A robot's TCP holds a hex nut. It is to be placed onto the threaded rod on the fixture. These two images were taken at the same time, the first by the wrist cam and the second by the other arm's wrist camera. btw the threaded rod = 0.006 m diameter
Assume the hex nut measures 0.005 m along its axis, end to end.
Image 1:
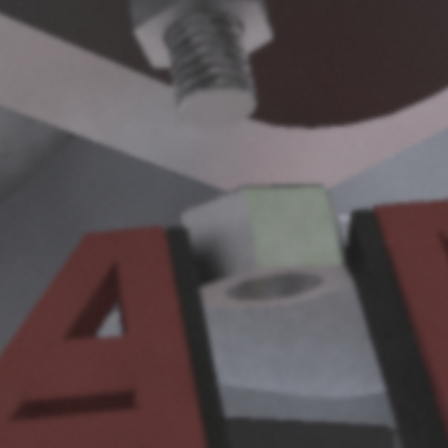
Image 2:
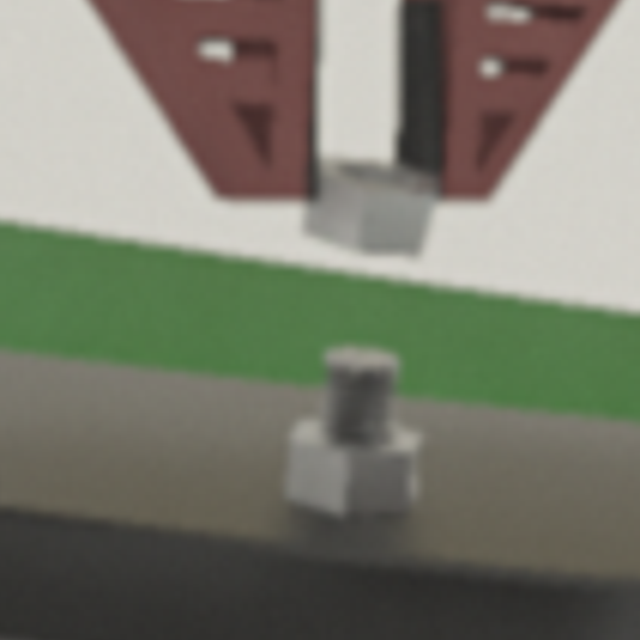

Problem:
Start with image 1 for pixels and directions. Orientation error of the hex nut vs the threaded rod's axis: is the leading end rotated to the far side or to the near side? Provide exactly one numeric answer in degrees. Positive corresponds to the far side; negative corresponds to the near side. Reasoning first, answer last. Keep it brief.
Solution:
Leading end at [259, 207]
10 mm back along its center line: [289, 370]
If it were straight, that would be at [289, 364]
The difference has a component of 8.3 px to the far side
At about 5.75 px/mm, that's 8.3 / 5.75 = 1.4 mm
Its rear end leans asin(1.4 / 10) = 8° that way, so its leading end points to the near side
=> -8
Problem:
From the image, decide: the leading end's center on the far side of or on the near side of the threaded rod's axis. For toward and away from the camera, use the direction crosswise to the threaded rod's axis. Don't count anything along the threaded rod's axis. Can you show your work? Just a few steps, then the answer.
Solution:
Image 1: leading end at [259, 207], threaded rod at [217, 109]
Image 2: leading end at [364, 237], threaded rod at [362, 356]
Let g be the gap along the axis, d the offset away from image 1's camera, and s the offset to the right in image 1
s ≈ 1.6 mm
In image 1 it looks 6.5 mm out along the axis: 0.88 g + 0.47 d = 6.5
In image 2 it looks -0.7 mm across the axis (right is positive): 0.73 d + 0.68 s = -0.7
Solving: g = 8.7 mm, d = -2.4 mm
=> near side
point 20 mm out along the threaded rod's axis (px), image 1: [270, 402]
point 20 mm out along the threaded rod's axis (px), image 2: [385, 97]
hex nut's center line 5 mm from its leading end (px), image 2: [376, 176]
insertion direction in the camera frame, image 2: [-0.10, 0.99, 0.11]
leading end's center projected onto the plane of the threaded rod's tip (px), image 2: [354, 348]
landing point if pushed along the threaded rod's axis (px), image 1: [236, 89]
